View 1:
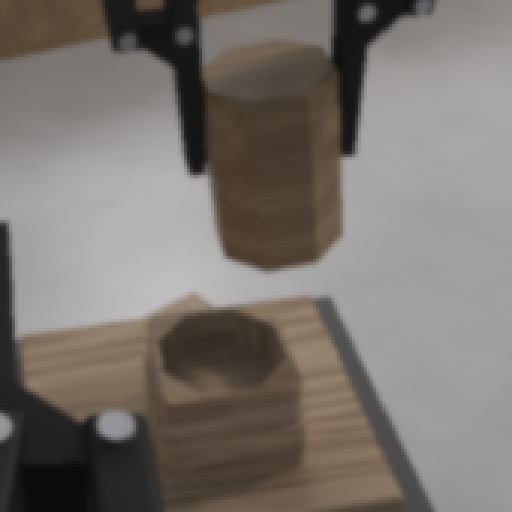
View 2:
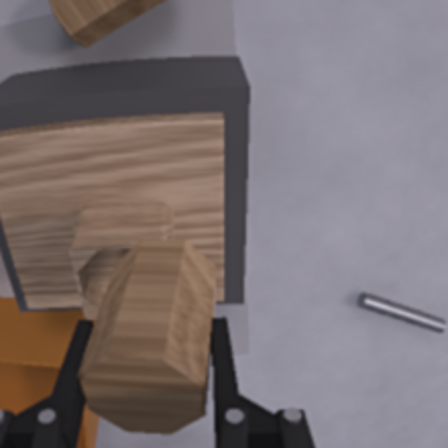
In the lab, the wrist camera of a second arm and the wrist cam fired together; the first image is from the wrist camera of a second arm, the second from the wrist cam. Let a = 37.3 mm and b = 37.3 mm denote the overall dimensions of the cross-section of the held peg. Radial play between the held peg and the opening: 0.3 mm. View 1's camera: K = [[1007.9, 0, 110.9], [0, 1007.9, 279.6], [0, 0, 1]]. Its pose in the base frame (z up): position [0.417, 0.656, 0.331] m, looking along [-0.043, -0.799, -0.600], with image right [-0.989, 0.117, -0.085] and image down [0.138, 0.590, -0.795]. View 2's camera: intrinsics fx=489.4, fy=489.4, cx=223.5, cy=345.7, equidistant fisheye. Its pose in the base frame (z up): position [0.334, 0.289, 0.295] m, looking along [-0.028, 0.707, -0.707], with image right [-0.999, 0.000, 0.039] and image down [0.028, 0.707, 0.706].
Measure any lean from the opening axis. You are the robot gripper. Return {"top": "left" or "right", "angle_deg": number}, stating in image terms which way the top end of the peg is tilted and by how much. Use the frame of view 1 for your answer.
{"top": "left", "angle_deg": 5}
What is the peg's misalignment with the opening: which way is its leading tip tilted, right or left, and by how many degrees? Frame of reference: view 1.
Right, 5 degrees
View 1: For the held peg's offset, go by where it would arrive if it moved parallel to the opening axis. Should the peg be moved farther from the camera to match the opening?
No
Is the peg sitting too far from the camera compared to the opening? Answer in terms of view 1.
Yes
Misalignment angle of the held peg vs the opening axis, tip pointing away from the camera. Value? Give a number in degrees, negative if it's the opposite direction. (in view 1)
1
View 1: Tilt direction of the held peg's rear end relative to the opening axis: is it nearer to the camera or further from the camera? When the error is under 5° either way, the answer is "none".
none
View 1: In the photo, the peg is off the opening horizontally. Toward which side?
The right side
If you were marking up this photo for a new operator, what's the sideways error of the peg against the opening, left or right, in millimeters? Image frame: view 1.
Right, 18.1 mm
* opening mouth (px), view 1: (220, 349)
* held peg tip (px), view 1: (278, 235)
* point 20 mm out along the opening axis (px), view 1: (219, 299)
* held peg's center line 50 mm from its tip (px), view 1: (266, 93)
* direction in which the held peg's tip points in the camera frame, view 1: [0.17, 0.78, 0.60]
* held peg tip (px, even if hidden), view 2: (166, 279)
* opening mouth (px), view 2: (121, 284)
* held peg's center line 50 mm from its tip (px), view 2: (146, 379)
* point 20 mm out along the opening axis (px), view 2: (116, 313)
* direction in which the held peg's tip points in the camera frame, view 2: [0.04, -0.71, 0.71]
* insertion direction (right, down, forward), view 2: [-0.04, -0.71, 0.71]
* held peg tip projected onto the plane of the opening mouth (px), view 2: (170, 242)
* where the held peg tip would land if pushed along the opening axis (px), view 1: (277, 298)
